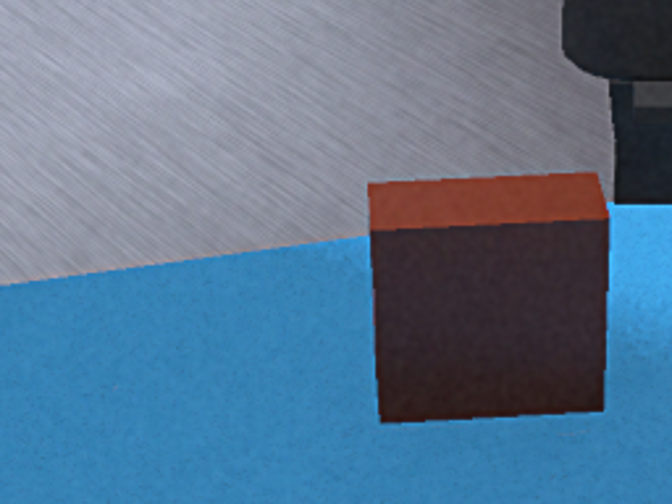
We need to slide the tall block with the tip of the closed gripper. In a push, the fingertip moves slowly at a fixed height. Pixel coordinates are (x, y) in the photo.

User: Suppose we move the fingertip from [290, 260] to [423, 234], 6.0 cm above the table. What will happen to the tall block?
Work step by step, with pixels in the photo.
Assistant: In the photo, it goes mostly right.
The center of mass is at [487, 298]. Projected to the push's height, it's at [486, 222].
The push's line passes through the center of mass.
Pushing right, through the center of mass, slides it with almost no turn.
Answer: It slides along with almost no turn.
